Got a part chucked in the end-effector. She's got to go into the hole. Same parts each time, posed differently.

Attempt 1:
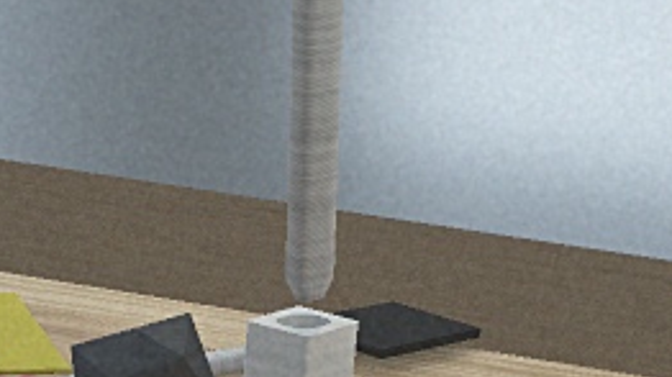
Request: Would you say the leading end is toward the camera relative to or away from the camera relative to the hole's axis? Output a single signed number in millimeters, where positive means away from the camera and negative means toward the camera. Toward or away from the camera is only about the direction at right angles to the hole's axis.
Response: -2
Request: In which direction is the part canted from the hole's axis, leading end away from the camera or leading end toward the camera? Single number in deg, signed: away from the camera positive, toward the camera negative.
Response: 13
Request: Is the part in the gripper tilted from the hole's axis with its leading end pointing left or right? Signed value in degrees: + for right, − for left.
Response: 4
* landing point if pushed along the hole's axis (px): [306, 323]

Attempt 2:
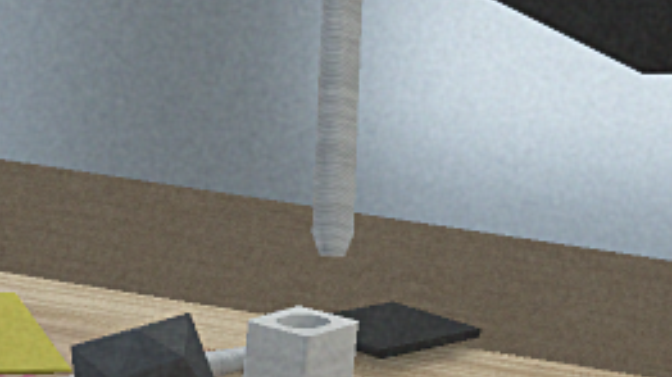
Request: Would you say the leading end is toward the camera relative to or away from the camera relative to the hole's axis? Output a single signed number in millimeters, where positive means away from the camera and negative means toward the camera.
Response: 6
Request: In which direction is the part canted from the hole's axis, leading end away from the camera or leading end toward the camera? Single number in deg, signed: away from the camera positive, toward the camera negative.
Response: -19
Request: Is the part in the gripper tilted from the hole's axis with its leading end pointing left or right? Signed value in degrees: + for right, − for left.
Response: 3
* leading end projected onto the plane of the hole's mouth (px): [325, 314]

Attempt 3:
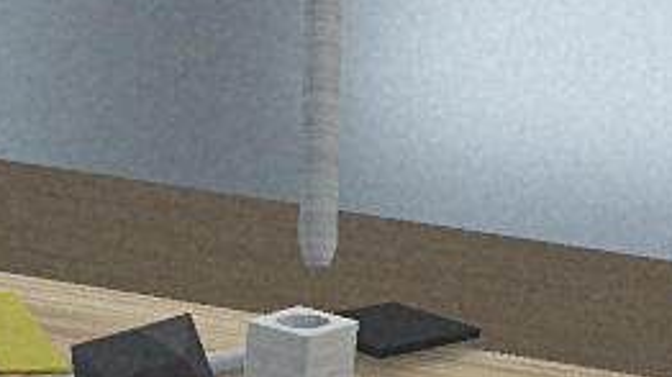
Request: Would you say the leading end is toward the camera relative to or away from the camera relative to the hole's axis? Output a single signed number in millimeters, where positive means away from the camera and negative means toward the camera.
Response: -1
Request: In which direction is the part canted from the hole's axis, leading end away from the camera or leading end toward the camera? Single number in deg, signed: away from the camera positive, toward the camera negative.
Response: -19
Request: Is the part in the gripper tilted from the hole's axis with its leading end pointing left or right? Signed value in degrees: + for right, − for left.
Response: 4
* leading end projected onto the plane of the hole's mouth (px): [311, 322]

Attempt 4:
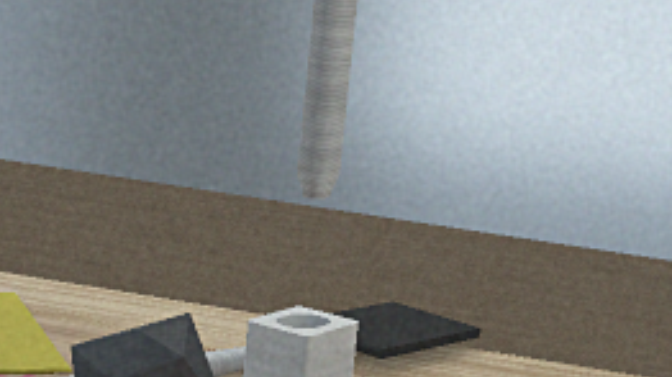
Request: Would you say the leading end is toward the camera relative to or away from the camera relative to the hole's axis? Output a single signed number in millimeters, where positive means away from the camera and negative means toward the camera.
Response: 0
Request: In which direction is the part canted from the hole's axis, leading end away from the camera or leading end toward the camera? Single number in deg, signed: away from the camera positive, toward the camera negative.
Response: 0
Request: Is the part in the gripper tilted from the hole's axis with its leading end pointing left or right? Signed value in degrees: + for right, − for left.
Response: 0
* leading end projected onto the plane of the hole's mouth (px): [303, 321]
